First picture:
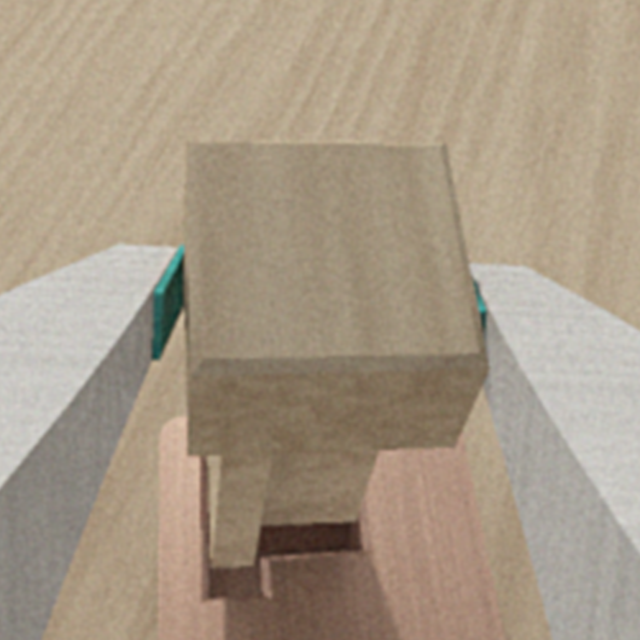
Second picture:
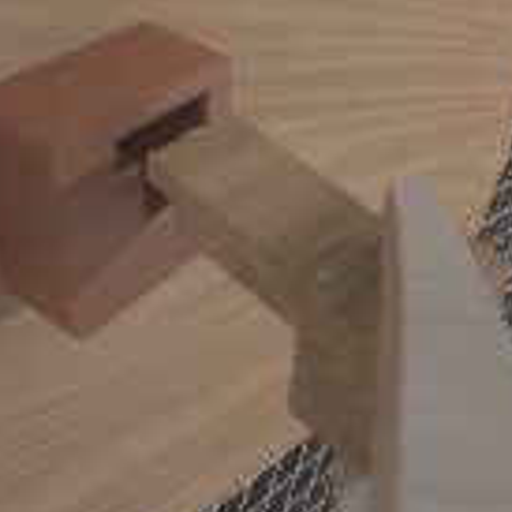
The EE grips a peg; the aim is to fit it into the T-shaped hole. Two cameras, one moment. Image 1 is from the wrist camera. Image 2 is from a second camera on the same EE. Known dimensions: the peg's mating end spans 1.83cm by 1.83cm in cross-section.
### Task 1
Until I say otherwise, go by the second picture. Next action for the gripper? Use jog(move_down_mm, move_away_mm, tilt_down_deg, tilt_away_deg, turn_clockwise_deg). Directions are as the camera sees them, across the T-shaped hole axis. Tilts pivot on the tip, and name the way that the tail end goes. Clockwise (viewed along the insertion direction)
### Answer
jog(0.5, 0.1, -8, 3, 0)

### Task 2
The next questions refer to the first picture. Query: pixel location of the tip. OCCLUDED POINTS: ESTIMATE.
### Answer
(281,495)

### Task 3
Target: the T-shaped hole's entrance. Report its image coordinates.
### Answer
(284,518)

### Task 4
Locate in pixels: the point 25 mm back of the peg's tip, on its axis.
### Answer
(299,401)

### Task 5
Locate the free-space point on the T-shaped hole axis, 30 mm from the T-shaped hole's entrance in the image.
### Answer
(287,377)

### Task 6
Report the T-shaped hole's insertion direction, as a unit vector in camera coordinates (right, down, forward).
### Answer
[-0.05, 0.71, 0.70]

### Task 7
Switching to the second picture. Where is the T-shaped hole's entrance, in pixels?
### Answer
(166,166)

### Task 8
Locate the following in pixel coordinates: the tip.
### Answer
(189,175)

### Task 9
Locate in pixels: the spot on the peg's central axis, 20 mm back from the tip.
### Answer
(270,238)

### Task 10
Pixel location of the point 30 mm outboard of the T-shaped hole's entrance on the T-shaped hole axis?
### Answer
(306,240)

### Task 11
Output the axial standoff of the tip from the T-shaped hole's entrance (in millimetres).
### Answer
5.2

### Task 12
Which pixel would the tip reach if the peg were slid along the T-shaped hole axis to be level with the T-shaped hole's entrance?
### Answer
(167,163)

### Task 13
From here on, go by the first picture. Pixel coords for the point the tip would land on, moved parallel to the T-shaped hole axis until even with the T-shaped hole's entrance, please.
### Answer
(280,517)
